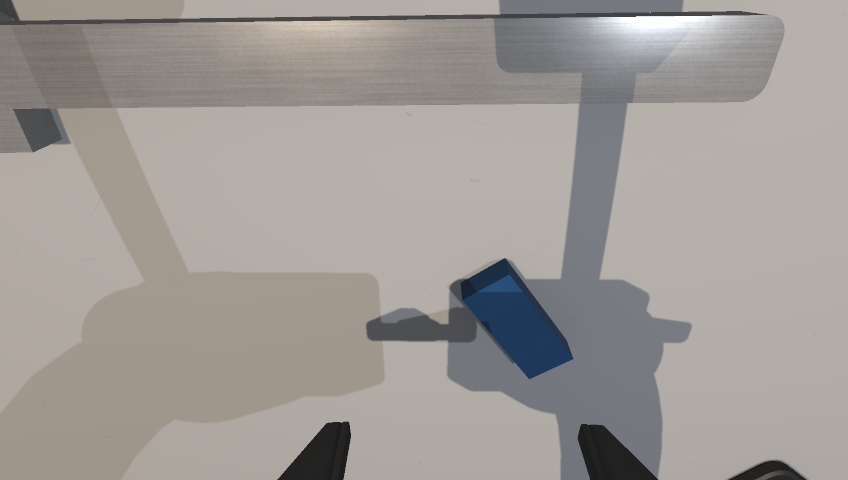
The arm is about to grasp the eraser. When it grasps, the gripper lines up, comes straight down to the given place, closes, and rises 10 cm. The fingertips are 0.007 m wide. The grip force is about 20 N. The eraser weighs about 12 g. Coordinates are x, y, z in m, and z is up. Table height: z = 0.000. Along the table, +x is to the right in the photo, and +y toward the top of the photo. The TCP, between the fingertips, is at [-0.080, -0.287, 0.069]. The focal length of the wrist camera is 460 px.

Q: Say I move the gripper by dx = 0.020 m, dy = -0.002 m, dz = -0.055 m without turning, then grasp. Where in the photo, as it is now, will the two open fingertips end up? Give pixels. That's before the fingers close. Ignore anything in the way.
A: [419, 317] and [589, 318]

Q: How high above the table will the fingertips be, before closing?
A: 0.014 m

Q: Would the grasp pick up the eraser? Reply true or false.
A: false

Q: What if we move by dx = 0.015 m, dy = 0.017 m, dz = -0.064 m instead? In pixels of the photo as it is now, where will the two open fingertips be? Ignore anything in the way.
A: [408, 264] and [580, 265]

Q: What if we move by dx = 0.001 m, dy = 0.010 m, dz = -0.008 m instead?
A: [354, 385] and [579, 387]

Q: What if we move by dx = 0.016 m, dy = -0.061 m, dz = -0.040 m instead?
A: [410, 441] and [565, 442]

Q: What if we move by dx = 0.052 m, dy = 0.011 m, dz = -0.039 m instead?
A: [506, 317] and [698, 318]

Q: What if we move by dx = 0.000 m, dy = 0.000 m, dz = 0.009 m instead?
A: [345, 453] and [586, 456]

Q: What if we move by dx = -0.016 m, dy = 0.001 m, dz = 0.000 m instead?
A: [297, 426] and [526, 428]
